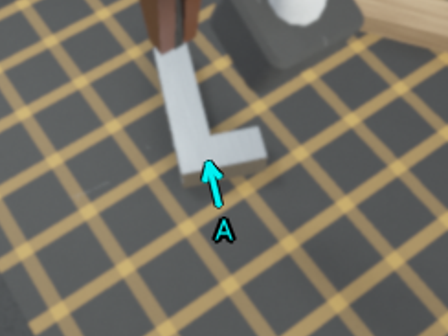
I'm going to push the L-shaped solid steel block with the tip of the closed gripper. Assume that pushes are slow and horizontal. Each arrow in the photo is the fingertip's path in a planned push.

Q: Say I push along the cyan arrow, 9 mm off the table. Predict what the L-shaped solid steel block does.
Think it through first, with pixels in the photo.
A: The push goes from (218, 204) to (208, 163).
In the photo, it goes mostly up.
The center of mass is at (197, 121).
The push's line passes through the center of mass.
Pushing up, through the center of mass, slides it with almost no turn.
Answer: It slides along with almost no turn.
